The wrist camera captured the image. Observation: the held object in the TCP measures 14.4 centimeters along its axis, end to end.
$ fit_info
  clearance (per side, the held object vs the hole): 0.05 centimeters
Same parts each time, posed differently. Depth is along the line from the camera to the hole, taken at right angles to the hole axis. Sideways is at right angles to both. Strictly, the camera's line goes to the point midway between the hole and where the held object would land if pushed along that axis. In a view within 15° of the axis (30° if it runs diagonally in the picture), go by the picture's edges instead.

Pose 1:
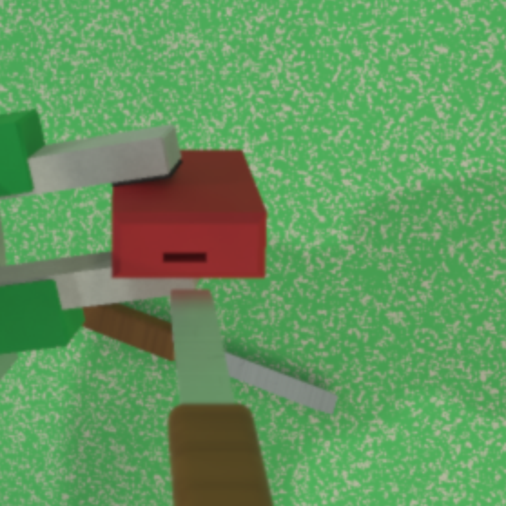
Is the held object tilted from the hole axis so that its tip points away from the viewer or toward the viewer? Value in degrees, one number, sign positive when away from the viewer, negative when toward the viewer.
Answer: 0
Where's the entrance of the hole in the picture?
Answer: (185, 257)
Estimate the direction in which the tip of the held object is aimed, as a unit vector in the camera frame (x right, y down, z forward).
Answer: [0.00, -0.26, 0.96]
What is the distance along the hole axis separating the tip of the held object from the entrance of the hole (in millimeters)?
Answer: 25.2

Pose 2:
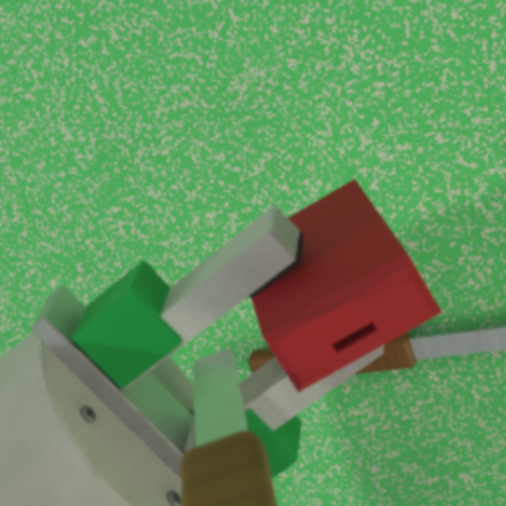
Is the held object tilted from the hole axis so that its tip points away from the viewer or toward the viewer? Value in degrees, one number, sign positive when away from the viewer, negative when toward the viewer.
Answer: +8
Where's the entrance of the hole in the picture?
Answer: (354, 337)
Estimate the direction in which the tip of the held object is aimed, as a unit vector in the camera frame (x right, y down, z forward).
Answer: [0.04, -0.14, 0.99]
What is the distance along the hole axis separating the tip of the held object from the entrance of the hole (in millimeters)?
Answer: 1.2

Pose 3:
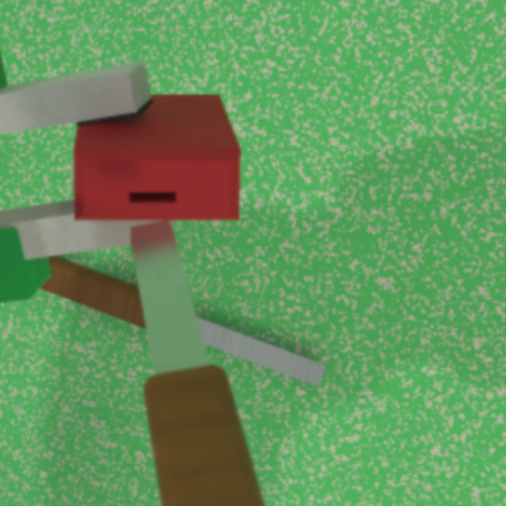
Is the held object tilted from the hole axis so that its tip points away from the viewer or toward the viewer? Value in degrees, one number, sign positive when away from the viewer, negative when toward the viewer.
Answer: -8
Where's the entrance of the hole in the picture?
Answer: (152, 197)
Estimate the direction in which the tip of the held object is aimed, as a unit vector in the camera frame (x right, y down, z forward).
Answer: [-0.07, -0.39, 0.92]
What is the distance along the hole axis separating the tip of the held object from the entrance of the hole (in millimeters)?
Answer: 9.2

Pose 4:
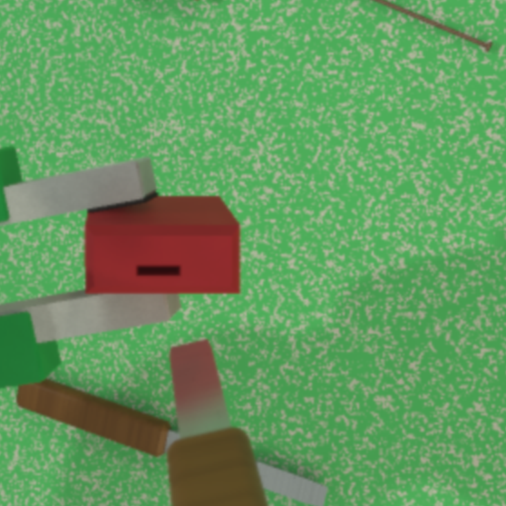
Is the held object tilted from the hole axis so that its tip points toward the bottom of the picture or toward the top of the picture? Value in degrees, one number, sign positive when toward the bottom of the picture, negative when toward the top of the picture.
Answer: -3
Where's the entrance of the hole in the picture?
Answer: (158, 270)
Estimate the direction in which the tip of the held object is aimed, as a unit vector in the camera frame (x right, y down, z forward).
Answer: [0.00, -0.16, 0.99]
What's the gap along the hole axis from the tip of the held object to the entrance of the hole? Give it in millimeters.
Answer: Hard to tell from nearly end-on: probably 15 to 48 mm. A look from the side would settle it.

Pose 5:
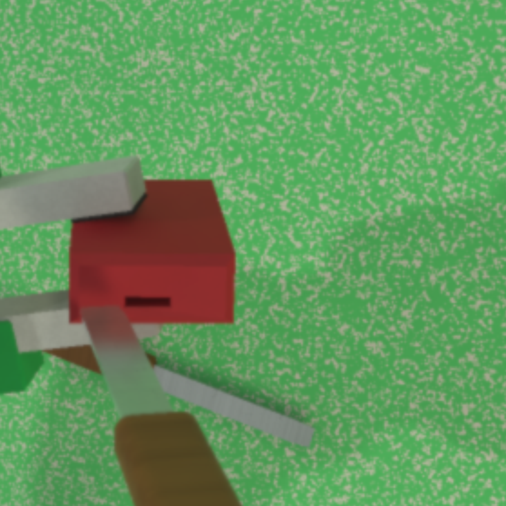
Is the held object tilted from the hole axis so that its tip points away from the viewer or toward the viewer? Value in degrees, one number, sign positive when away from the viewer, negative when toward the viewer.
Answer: +1
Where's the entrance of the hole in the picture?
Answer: (147, 302)
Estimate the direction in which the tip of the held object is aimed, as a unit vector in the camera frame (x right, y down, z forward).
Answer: [-0.16, -0.23, 0.96]
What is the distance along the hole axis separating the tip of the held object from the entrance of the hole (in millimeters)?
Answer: 3.2

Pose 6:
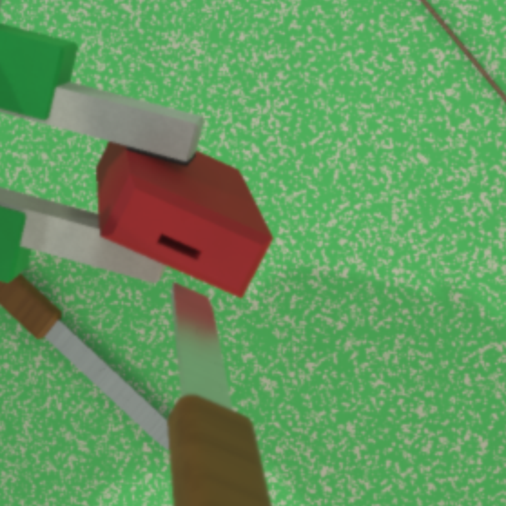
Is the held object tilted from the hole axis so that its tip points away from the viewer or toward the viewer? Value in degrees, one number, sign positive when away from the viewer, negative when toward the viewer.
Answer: +1
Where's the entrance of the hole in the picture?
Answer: (179, 247)
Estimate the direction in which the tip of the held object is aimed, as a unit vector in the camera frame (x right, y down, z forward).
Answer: [0.00, -0.26, 0.96]
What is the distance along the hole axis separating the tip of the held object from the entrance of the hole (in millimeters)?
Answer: 16.7

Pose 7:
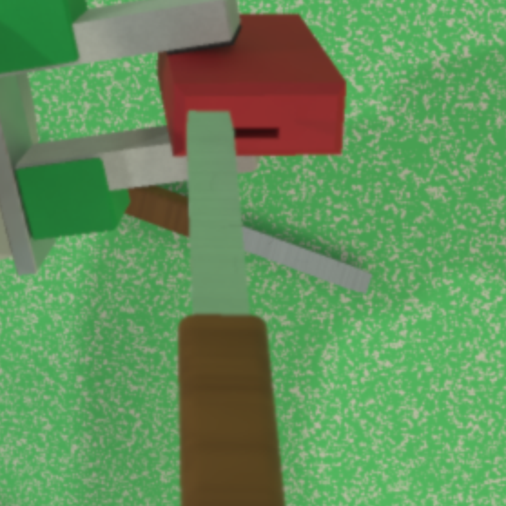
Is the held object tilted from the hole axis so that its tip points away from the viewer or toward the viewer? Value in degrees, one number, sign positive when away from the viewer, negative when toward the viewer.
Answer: -13
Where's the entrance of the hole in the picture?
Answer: (255, 133)
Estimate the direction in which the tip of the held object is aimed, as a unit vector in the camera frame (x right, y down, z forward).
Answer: [0.02, -0.58, 0.81]
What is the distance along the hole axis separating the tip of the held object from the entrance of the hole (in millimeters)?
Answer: 10.3

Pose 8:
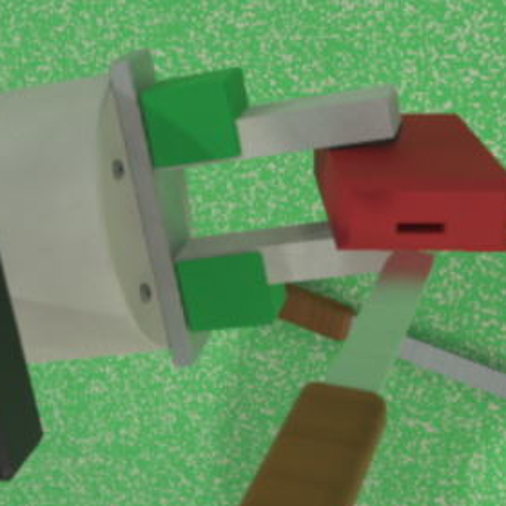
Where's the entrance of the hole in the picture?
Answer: (420, 228)
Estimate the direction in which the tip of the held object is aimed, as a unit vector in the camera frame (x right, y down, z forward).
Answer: [0.38, -0.34, 0.86]
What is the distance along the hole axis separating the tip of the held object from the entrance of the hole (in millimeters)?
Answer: 9.0
